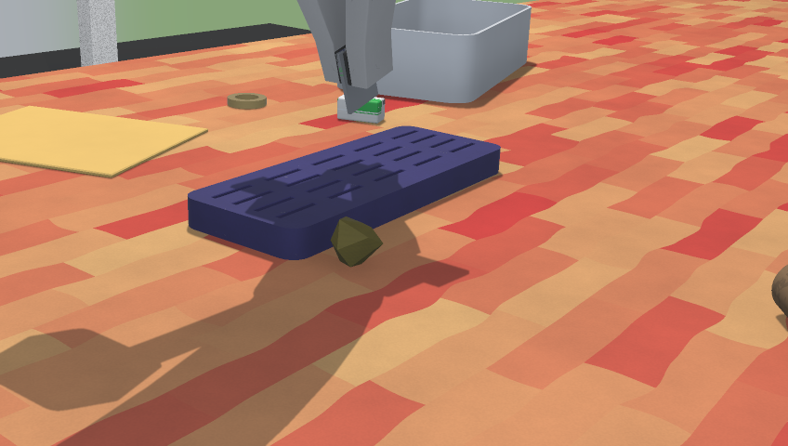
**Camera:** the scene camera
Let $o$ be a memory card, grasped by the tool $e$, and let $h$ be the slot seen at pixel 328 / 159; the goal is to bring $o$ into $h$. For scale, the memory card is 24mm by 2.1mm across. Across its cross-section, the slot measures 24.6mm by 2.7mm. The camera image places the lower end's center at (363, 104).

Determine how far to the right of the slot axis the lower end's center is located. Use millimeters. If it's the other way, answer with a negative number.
+17.1

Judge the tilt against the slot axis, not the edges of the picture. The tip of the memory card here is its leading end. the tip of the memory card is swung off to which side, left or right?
right

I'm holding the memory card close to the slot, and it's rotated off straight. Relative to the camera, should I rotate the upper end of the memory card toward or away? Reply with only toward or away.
away

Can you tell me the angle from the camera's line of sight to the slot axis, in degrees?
73

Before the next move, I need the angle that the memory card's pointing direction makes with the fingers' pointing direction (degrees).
4

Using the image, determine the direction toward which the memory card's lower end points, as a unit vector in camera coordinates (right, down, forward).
[0.16, 0.85, 0.51]

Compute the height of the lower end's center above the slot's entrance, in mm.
29.2

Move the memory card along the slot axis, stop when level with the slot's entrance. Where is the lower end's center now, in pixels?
(361, 159)
